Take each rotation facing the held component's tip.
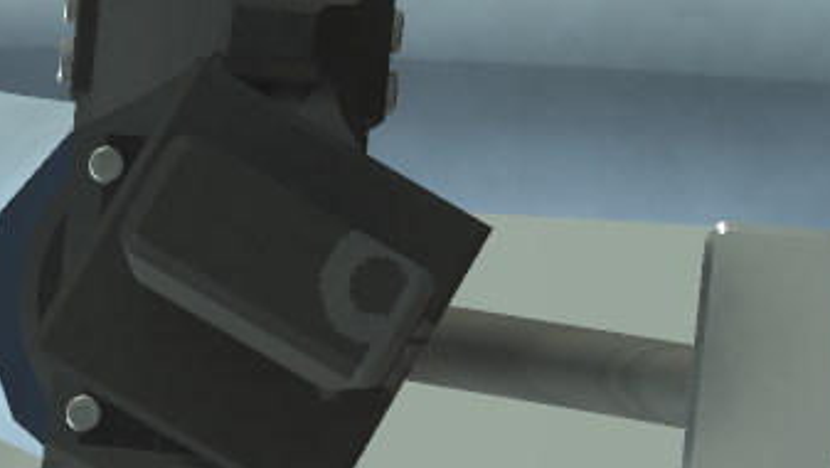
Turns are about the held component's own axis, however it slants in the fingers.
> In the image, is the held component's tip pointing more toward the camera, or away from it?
toward
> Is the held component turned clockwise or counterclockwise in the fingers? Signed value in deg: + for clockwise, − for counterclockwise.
25
